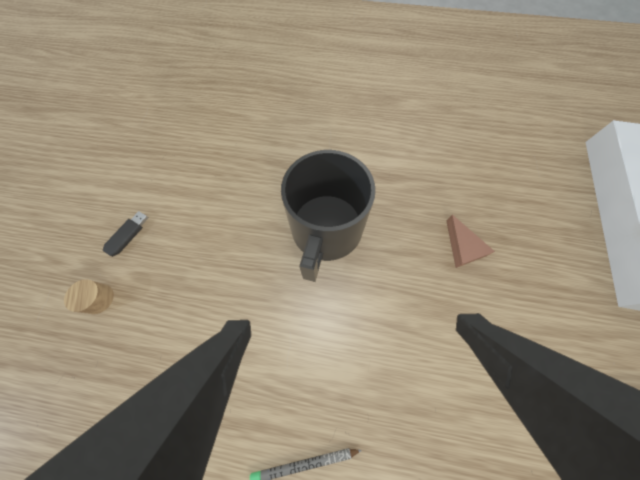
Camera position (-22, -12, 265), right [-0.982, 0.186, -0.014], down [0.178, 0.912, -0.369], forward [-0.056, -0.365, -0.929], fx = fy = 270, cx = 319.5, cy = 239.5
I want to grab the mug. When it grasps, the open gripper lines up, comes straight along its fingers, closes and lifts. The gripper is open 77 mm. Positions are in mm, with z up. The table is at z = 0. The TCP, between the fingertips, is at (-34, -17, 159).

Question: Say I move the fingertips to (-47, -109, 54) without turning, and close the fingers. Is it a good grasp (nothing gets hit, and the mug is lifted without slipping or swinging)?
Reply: Yes.

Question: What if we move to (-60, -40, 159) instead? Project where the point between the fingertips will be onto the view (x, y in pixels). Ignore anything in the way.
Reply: (401, 257)

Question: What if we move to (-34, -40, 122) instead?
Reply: (336, 287)
